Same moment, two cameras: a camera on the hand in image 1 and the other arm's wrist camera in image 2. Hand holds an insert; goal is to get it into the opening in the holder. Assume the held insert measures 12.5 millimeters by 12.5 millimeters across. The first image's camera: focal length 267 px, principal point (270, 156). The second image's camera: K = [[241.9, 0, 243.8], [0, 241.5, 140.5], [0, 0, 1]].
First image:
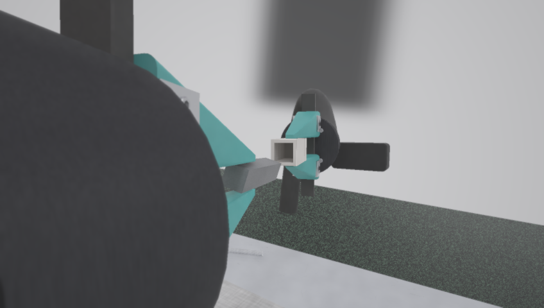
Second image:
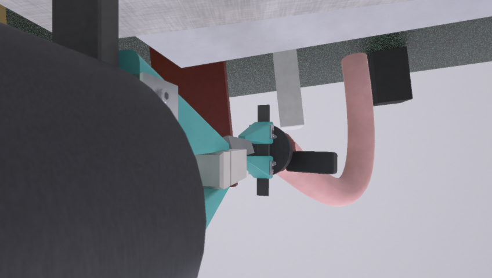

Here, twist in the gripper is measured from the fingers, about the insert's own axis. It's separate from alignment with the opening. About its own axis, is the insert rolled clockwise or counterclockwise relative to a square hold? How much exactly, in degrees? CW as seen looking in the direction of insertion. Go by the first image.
17.4° clockwise

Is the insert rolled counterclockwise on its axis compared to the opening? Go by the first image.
No

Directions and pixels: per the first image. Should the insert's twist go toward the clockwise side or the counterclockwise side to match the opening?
counterclockwise

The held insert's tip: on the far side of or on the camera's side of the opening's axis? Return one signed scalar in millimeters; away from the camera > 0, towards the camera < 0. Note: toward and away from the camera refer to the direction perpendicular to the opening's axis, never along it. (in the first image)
12.5

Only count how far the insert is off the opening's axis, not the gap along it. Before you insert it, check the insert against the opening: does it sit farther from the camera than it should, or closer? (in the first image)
Farther

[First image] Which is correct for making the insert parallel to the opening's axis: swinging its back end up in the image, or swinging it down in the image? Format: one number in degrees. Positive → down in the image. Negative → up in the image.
2.9

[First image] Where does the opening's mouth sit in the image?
(283, 152)

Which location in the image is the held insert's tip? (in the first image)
(270, 168)

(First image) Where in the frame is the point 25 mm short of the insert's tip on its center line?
(260, 171)

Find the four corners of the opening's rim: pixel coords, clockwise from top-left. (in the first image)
(274, 142), (293, 142), (293, 162), (274, 161)

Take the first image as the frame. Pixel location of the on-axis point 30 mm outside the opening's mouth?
(271, 155)

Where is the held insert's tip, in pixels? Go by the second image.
(222, 146)

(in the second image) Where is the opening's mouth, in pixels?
(233, 162)

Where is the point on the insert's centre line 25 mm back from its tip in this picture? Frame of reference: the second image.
(233, 147)

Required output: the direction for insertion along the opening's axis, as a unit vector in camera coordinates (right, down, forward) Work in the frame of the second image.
[-0.28, 0.00, -0.96]

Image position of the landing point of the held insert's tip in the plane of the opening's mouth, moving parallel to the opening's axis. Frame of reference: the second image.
(221, 146)

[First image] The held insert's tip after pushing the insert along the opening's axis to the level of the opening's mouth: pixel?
(271, 168)
